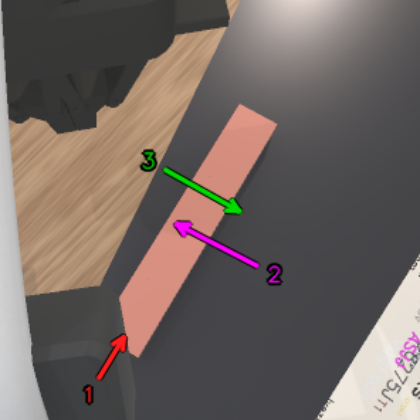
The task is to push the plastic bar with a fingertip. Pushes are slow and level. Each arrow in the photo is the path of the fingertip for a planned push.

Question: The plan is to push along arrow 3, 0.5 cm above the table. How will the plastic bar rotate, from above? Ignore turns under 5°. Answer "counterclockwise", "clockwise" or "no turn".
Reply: clockwise
